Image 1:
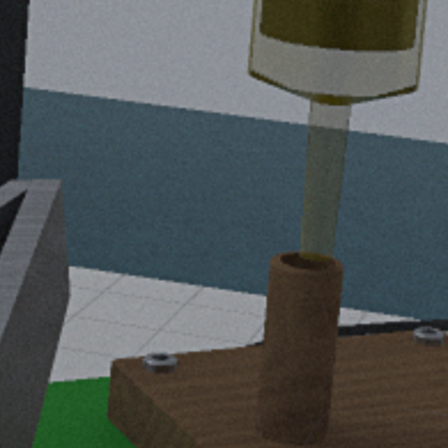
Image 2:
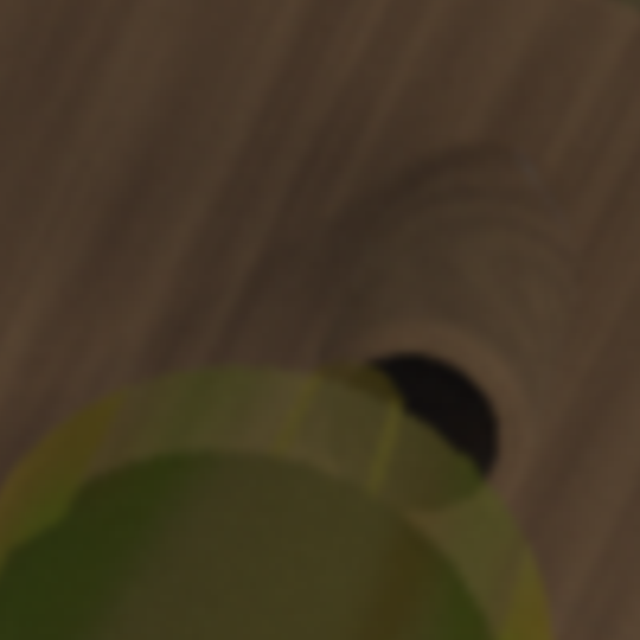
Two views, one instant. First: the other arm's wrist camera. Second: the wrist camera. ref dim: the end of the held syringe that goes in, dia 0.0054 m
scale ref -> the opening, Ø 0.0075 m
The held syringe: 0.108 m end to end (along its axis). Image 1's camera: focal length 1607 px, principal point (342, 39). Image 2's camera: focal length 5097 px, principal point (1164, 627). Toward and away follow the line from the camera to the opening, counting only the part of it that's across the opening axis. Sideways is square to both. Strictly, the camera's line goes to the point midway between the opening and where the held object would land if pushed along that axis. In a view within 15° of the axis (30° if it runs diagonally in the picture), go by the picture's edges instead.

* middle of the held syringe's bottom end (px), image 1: (316, 256)
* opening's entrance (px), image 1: (307, 261)
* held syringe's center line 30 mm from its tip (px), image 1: (337, 33)
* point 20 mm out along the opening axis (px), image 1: (321, 115)
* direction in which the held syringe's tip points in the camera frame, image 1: [-0.09, 0.98, 0.14]
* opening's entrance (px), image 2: (413, 433)
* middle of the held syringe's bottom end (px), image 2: (350, 408)
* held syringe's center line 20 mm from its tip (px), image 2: (275, 598)
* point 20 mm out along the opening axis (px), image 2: (345, 624)
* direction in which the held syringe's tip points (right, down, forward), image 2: [0.00, -0.41, 0.91]
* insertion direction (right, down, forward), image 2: [0.00, -0.41, 0.91]
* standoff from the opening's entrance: 1.6 mm
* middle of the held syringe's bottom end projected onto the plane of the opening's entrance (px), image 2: (355, 394)
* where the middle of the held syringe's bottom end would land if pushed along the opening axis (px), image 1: (315, 267)

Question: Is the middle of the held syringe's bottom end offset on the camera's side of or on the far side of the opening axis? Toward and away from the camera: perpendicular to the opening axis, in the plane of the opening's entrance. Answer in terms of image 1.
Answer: camera's side

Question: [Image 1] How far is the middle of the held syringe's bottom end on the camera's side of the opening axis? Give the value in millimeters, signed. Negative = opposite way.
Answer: 2.8
